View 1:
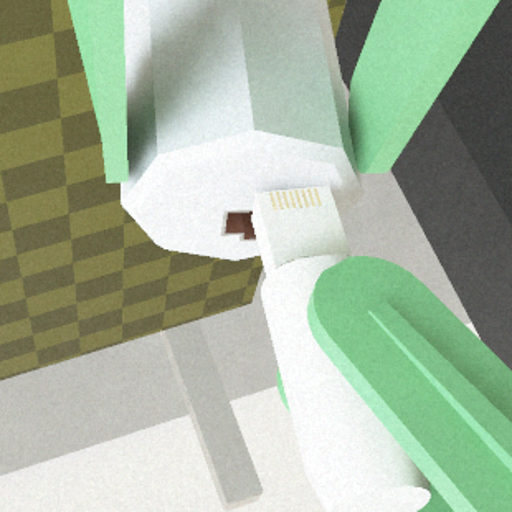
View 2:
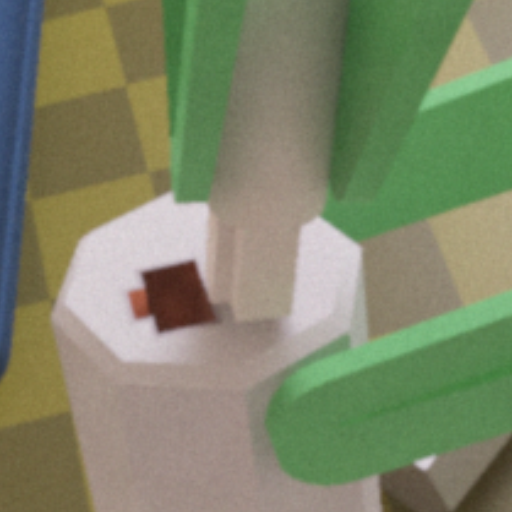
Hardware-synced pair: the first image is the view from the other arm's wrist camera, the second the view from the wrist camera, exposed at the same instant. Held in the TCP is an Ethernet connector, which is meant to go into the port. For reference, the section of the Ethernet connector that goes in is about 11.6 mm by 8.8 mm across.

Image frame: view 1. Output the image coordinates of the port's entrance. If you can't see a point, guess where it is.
x=262, y=221

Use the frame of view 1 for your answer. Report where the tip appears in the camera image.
x=289, y=201

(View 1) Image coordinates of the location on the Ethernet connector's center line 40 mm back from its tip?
x=359, y=438

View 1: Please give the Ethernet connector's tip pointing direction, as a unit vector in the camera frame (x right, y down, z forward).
[-0.12, -0.74, 0.66]

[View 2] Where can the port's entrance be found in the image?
x=177, y=295

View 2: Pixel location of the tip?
x=253, y=286

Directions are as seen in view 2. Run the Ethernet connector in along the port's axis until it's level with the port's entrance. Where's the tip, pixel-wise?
x=254, y=295

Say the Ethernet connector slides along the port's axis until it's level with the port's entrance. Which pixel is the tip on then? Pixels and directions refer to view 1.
x=288, y=193

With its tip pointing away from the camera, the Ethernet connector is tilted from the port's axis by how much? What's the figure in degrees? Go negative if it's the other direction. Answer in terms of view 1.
7

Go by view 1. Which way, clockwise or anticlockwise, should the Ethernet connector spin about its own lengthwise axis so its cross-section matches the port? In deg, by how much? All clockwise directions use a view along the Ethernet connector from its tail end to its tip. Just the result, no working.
anticlockwise, 2°

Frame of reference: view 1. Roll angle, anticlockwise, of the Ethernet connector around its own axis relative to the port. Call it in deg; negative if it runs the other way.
-2

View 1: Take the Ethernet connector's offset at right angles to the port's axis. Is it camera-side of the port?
Yes.

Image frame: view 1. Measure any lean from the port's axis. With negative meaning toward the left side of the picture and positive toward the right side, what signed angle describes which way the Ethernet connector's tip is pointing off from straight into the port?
-6°

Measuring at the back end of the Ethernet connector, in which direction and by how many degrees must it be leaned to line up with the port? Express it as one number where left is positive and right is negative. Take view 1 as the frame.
+6°

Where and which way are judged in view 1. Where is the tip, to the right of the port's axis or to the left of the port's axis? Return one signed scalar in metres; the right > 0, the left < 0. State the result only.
0.005

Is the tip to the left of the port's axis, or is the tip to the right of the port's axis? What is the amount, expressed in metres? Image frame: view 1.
right, 0.005 m
